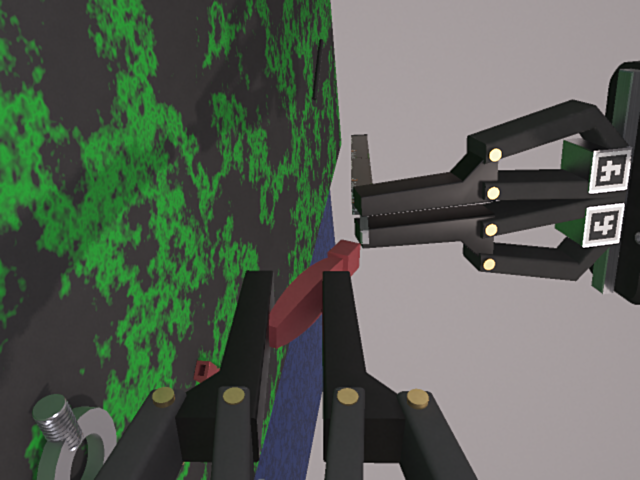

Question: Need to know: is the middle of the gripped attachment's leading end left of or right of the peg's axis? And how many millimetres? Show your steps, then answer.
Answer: Leading end at (350,253), peg at (364,238)
Gap along the axis ≈ 11.7 mm
Pushed straight on, it lands at (350,240)
Its miss has a component of 14.5 px left
Scale that way ≈ 2.78 px/mm
Offset = 14.5 / 2.78 = 5.2 mm
Final answer: 5.2 mm left

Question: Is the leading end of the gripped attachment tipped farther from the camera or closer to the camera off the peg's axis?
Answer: Closer

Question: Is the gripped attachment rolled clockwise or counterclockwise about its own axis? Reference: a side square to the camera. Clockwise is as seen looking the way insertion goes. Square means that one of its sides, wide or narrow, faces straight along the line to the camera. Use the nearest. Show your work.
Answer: Across its leading end, its midline runs from (340,251) to (360,255)
Square to the camera, that would run from (342,246) to (357,260)
So it's rolled about 36° counterclockwise
Final answer: Counterclockwise

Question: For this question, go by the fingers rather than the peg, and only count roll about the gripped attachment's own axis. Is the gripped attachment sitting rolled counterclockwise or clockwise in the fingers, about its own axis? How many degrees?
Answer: 1° clockwise

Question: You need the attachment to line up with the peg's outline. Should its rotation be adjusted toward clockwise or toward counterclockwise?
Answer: It should be adjusted toward counterclockwise.

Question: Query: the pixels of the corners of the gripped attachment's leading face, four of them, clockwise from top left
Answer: (340,238), (360,243), (359,268), (339,263)

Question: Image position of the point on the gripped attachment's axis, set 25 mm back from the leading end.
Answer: (318,286)

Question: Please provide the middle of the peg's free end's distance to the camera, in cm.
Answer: 21.1 cm

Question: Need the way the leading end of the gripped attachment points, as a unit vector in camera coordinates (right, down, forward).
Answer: [0.43, -0.39, 0.82]

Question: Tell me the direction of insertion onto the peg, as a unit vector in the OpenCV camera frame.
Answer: [0.05, -0.38, 0.92]

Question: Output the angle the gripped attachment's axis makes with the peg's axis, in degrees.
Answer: 23
